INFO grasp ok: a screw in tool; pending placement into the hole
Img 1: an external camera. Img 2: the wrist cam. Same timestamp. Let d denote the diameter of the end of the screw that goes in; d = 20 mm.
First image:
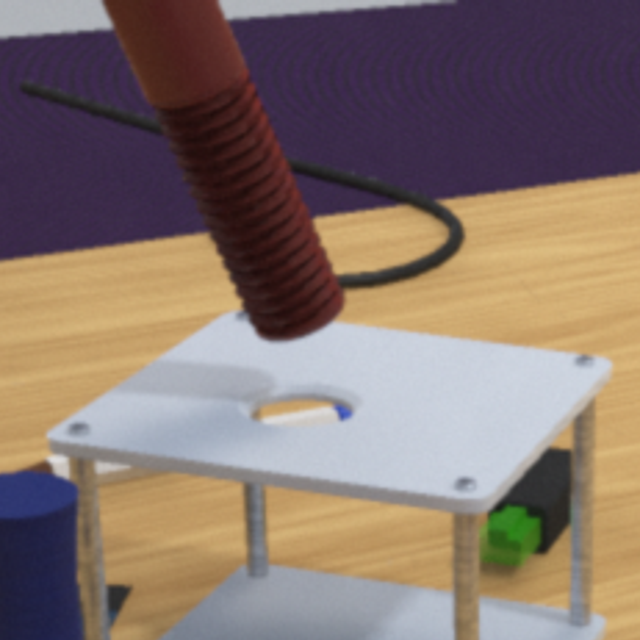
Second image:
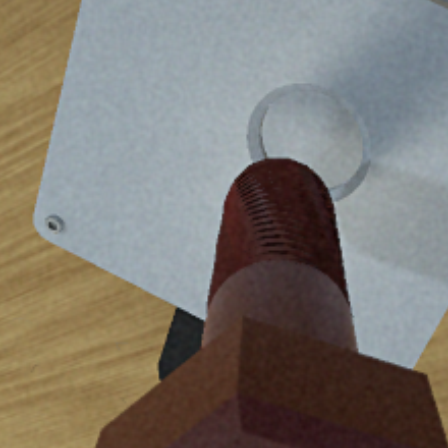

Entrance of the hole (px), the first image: (301, 404)
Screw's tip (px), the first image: (301, 316)
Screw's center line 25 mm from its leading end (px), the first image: (252, 207)
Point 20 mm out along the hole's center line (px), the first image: (297, 308)
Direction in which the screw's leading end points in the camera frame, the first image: [0.24, 0.75, 0.62]
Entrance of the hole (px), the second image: (307, 145)
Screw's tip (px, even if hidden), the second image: (278, 209)
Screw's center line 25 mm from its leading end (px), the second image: (278, 257)
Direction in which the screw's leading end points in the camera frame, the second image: [0.00, -0.36, 0.93]
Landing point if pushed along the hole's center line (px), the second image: (306, 171)
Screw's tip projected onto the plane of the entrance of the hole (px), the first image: (304, 394)
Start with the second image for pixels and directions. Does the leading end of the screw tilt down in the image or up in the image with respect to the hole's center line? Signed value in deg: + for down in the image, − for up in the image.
10
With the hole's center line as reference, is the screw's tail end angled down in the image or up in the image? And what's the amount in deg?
10° up
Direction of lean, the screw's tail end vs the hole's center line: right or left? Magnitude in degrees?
19° right
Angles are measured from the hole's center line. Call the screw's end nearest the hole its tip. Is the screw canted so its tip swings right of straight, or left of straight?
Left
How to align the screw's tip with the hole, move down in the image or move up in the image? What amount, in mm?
5 mm up
